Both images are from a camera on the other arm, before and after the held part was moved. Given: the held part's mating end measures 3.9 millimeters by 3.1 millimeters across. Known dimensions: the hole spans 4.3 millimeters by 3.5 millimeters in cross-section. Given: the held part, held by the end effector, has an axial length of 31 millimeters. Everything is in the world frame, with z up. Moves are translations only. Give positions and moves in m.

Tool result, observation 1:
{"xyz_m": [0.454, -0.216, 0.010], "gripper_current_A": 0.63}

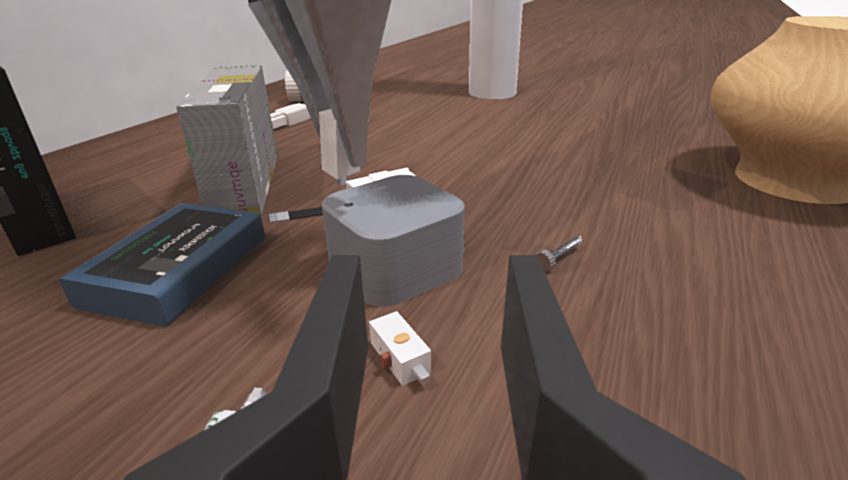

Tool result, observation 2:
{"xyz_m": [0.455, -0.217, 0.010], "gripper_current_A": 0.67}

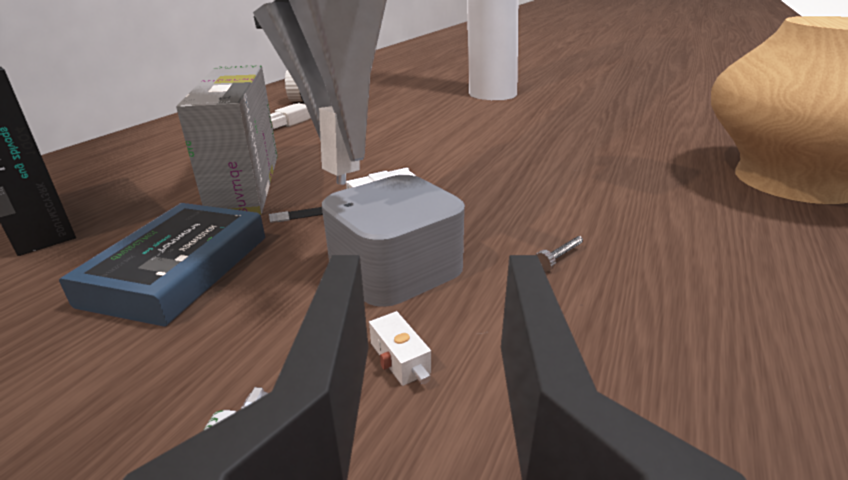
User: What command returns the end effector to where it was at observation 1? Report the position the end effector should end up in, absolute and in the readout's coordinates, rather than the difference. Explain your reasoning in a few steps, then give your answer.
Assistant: Now at [0.455, -0.217, 0.010]
Move by [-0.001, 0.001, 0.000]
x: 0.455 - 0.001 = 0.454
y: -0.217 + 0.001 = -0.216
z: 0.010 + 0.000 = 0.010
Answer: [0.454, -0.216, 0.010]
